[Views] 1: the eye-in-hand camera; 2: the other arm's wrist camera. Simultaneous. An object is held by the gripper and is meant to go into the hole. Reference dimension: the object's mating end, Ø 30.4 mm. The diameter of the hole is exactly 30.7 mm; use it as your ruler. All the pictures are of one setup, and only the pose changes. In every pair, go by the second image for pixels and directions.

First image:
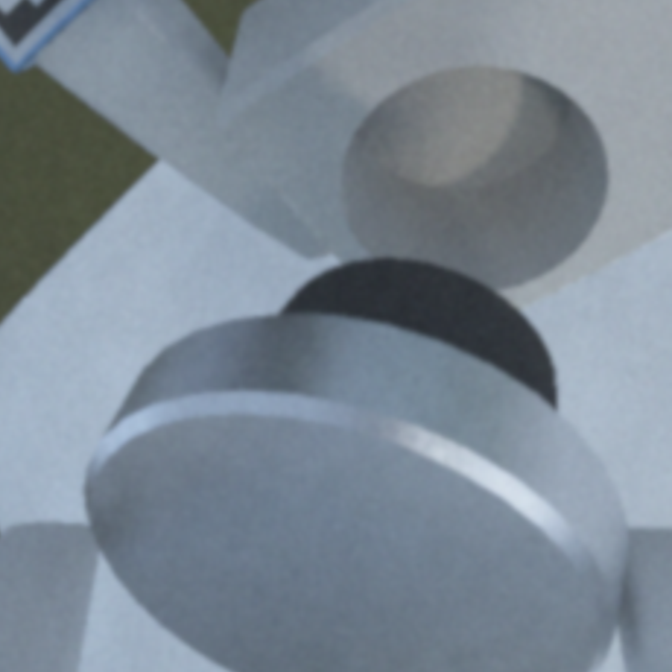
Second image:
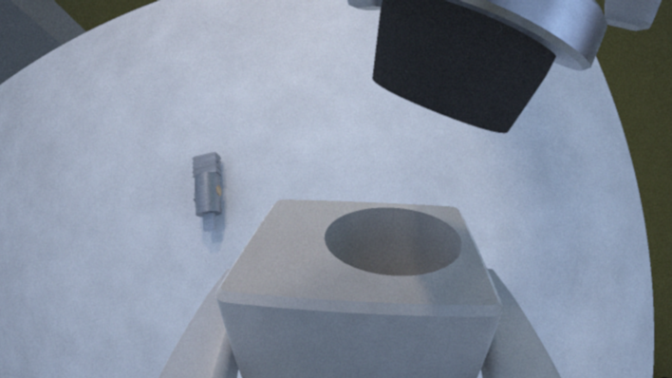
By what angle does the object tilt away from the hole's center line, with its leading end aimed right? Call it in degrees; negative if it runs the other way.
-15.6

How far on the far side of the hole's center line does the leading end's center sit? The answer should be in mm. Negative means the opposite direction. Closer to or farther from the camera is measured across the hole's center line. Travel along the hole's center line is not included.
-3.3

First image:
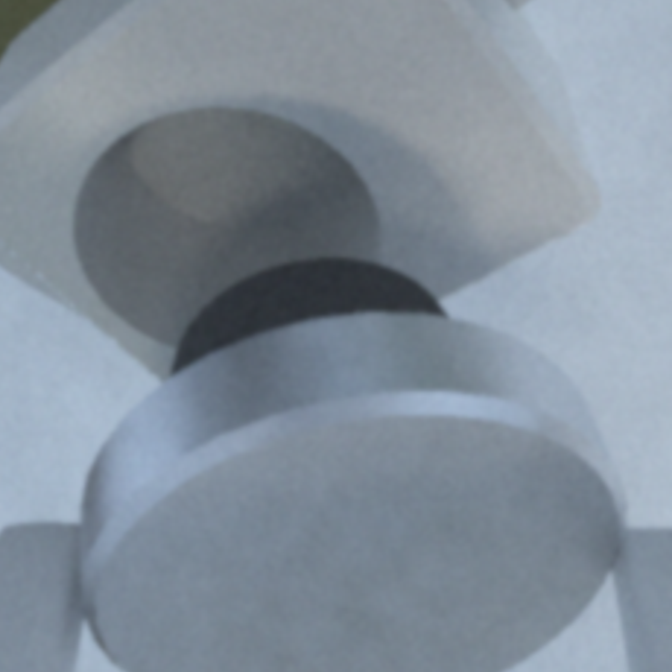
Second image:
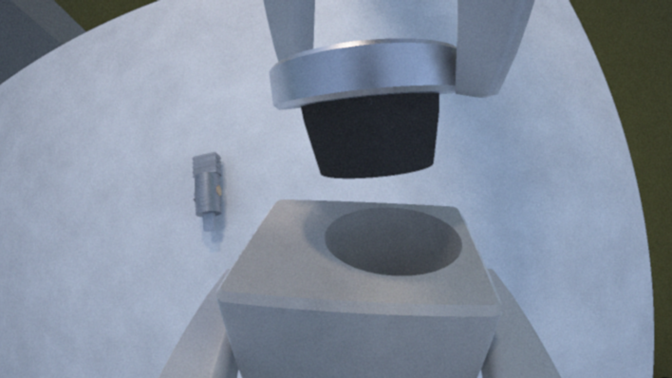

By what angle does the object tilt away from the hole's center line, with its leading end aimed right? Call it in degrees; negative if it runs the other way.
+7.8

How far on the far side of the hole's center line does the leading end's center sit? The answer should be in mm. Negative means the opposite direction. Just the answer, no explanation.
+9.2

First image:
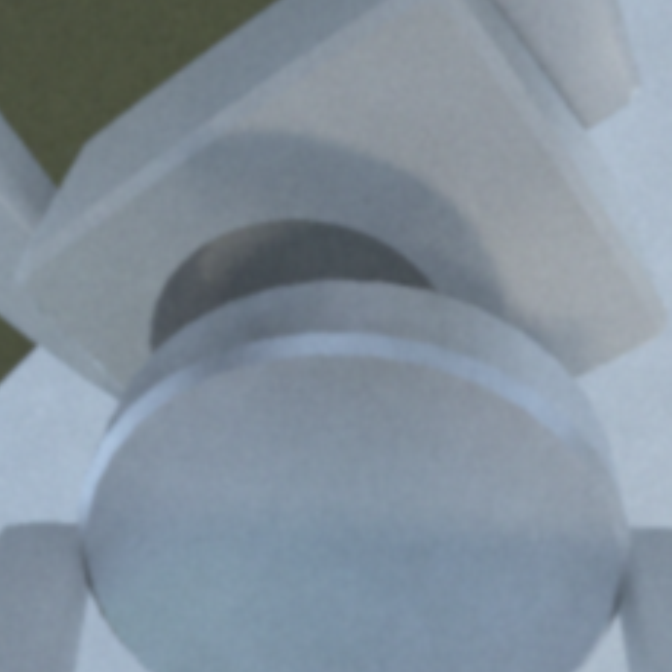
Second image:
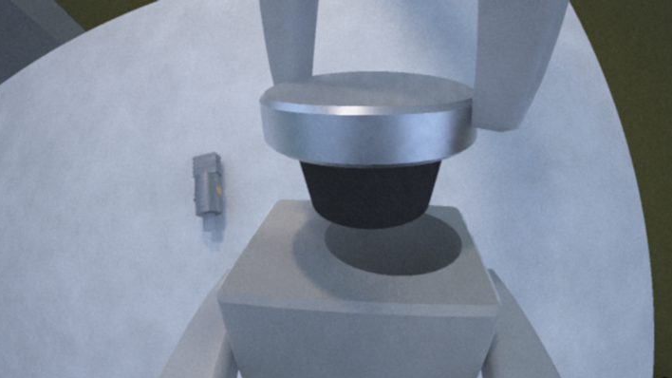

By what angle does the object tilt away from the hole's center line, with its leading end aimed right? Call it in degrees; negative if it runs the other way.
+1.6

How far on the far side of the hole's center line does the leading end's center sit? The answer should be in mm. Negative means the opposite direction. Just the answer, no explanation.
+4.0

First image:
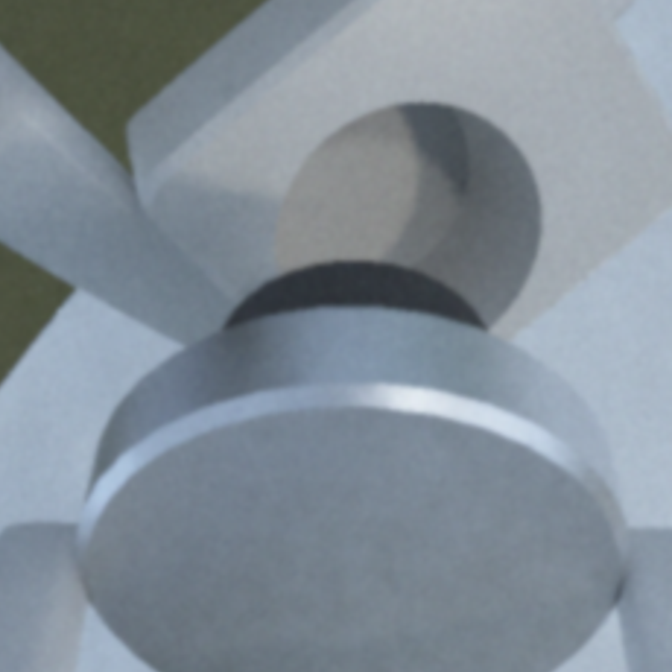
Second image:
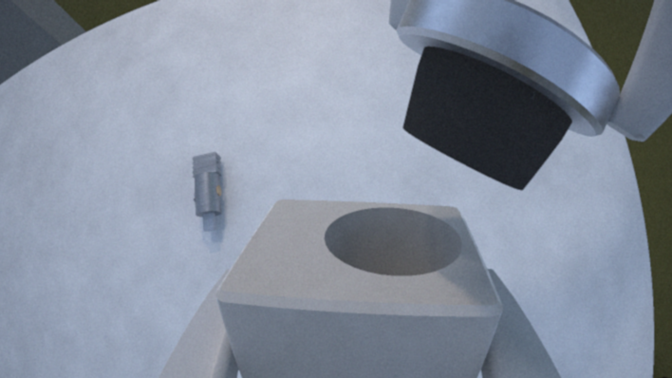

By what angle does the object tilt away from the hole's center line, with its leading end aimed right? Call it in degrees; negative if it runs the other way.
-19.7

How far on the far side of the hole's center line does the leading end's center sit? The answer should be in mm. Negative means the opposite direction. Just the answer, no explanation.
-1.1

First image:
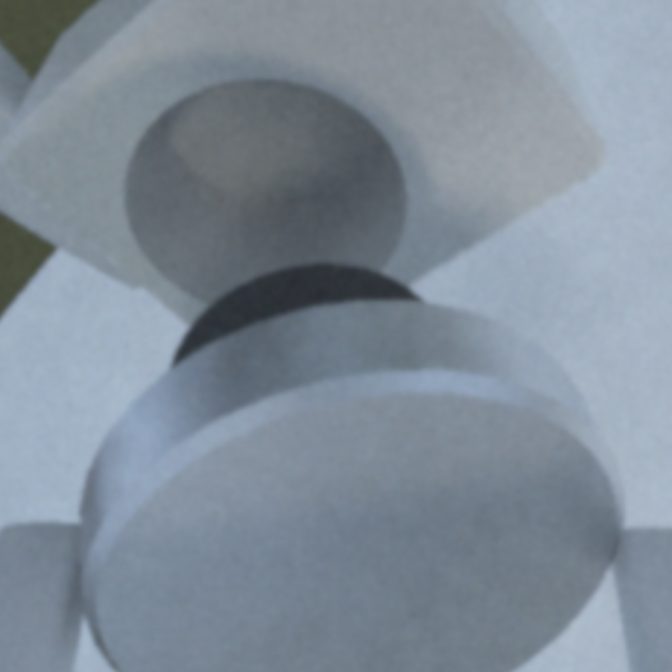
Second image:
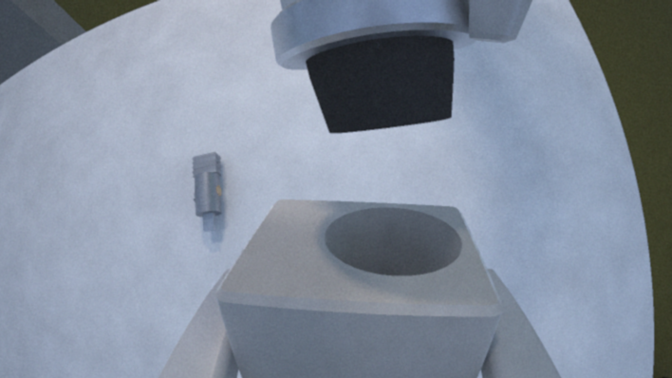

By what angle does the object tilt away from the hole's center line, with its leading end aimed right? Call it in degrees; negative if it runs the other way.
+10.5

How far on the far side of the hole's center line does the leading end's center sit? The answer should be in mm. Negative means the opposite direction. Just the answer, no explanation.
+6.4

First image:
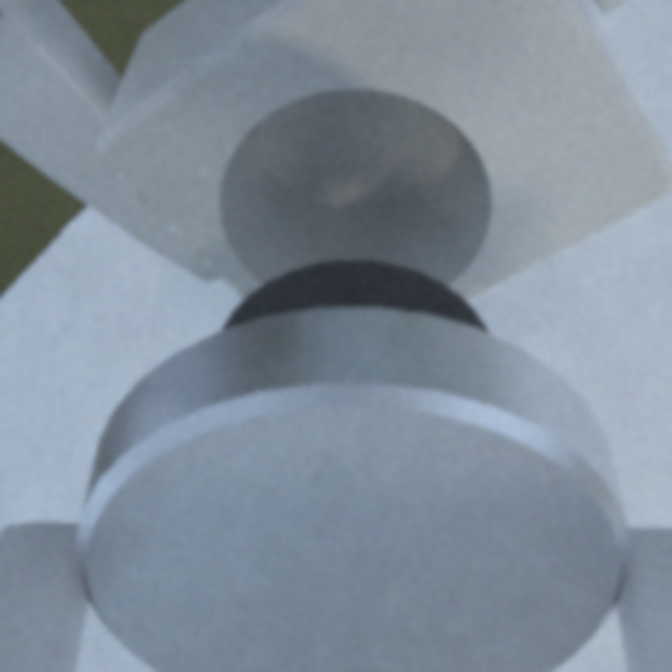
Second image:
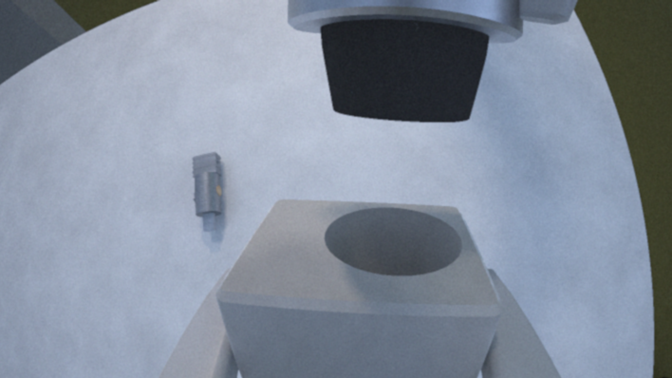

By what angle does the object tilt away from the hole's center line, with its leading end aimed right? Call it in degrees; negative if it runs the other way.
0.0

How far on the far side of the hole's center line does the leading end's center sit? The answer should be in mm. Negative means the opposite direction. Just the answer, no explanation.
0.0
